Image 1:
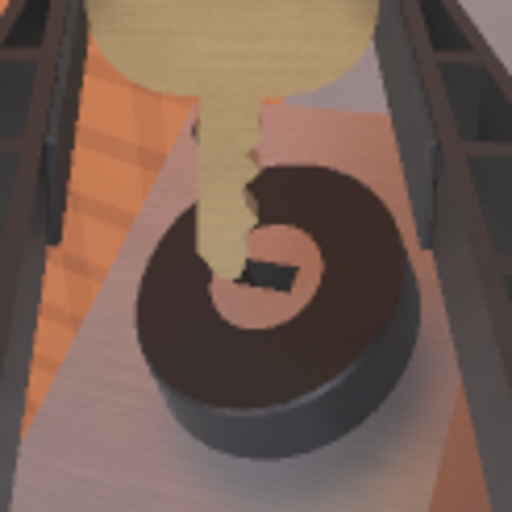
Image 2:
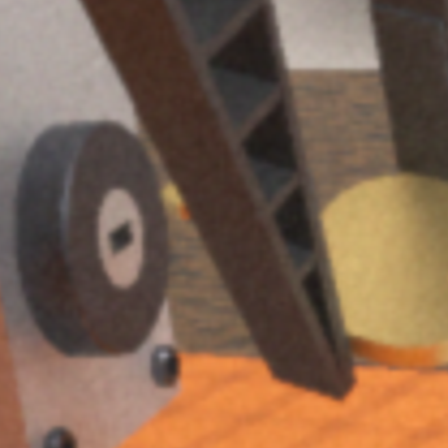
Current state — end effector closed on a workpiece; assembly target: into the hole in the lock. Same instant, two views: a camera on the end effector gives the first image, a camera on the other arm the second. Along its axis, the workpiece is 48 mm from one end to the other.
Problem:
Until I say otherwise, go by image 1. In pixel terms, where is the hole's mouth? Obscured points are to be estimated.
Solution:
[266, 275]
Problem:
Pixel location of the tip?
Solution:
[229, 269]
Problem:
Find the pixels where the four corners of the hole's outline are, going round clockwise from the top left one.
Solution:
[243, 258], [300, 267], [290, 293], [232, 283]
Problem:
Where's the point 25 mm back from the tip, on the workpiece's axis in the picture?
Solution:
[231, 46]
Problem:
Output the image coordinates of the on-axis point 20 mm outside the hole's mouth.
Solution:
[205, 131]
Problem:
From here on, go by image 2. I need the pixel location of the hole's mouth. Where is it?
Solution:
[120, 238]
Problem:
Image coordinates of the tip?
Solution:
[167, 195]
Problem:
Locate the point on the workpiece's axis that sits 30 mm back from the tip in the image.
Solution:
[377, 258]
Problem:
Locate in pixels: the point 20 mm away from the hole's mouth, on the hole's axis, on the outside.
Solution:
[273, 230]
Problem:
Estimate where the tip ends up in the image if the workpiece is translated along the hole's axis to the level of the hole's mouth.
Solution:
[112, 198]
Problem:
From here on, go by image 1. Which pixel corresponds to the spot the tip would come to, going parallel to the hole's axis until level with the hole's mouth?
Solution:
[251, 320]
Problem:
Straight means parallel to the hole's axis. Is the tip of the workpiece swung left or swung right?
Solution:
It's swung left.
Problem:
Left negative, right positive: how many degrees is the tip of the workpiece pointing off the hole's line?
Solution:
-20.0°
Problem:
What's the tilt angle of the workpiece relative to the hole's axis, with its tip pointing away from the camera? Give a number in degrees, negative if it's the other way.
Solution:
-1.0
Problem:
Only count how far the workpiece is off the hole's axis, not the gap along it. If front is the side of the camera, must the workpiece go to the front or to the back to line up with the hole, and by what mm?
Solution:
To the back, 4 mm.
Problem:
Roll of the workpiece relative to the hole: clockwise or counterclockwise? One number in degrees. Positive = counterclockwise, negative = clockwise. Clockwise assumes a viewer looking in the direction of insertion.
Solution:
25.6
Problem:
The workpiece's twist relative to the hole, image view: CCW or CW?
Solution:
CCW
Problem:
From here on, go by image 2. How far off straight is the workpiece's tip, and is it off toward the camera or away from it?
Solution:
10.8°, away from the camera
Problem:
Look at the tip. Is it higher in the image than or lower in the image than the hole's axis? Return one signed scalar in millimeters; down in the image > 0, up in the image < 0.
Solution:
-5
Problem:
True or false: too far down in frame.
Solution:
False
